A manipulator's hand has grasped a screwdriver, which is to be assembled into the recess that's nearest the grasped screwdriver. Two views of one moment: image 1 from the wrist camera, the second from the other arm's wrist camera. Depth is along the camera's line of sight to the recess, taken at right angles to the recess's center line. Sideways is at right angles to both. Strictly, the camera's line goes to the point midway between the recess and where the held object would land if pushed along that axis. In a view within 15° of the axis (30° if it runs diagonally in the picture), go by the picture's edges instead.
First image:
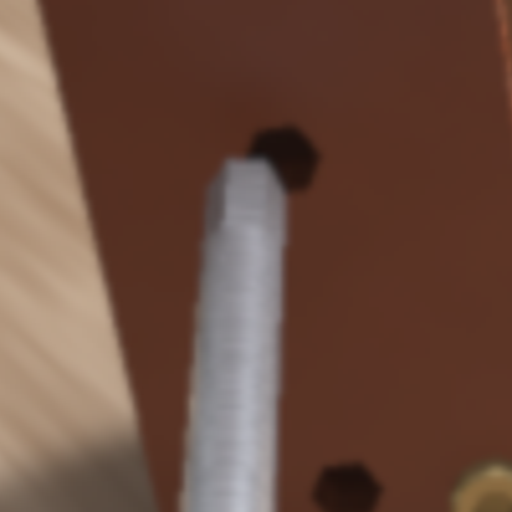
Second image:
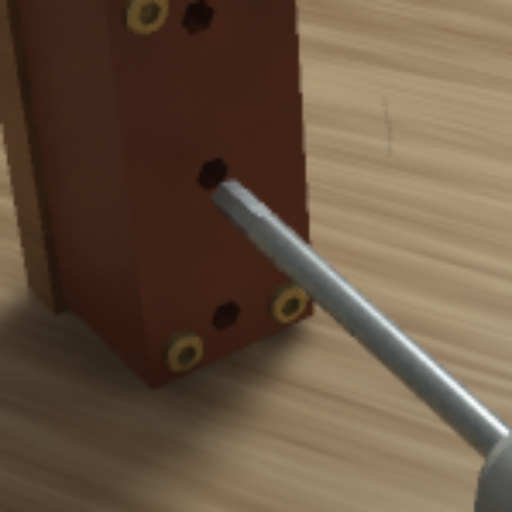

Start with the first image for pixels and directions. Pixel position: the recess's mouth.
(282, 160)
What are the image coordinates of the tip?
(246, 189)
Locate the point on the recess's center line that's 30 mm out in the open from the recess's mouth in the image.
(268, 350)
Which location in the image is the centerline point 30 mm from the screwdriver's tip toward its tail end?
(232, 422)
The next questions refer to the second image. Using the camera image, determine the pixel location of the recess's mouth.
(212, 174)
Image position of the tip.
(224, 193)
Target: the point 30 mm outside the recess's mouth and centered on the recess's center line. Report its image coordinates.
(333, 270)
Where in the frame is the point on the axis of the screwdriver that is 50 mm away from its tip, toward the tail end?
(442, 392)
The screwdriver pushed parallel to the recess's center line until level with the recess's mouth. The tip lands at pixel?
(200, 174)
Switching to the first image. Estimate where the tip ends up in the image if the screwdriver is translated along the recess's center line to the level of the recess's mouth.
(249, 152)
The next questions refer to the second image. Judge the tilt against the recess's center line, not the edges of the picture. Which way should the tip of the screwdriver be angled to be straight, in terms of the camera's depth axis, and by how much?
Away from the camera, 3°
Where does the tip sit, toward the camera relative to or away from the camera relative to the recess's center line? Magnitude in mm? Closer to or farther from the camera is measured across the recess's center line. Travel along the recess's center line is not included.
Toward, 2.0 mm
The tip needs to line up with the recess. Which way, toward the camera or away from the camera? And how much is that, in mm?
Away, 2.0 mm
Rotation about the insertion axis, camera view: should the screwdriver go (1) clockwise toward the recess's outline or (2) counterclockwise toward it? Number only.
2
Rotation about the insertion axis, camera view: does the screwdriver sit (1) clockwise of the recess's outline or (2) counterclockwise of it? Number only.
1
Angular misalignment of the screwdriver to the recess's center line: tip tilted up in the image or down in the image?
Up
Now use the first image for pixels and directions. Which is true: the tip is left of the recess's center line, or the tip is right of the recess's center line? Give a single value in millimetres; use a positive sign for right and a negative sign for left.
-2.2
